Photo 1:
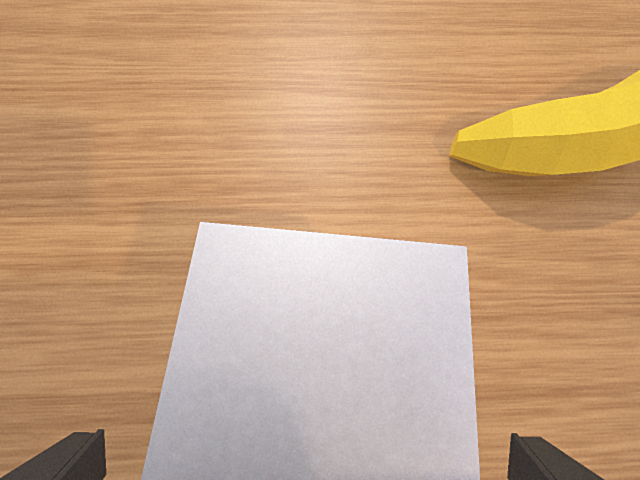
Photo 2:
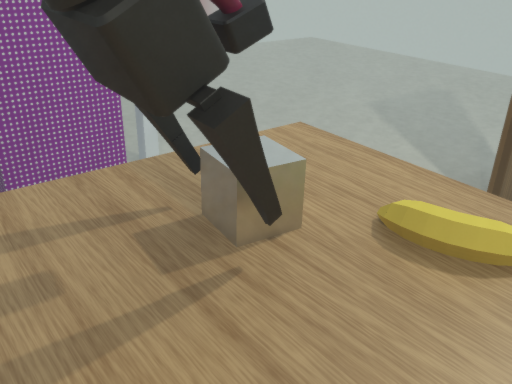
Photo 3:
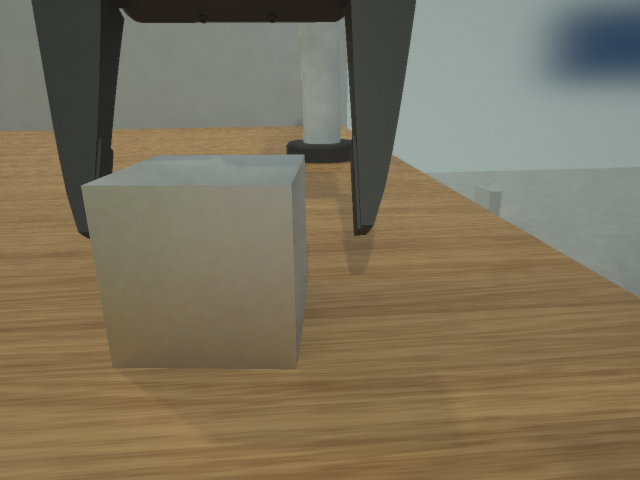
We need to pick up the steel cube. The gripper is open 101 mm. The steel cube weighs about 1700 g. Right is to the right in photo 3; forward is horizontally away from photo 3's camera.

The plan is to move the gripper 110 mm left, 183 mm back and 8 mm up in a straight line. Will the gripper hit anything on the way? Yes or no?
Yes
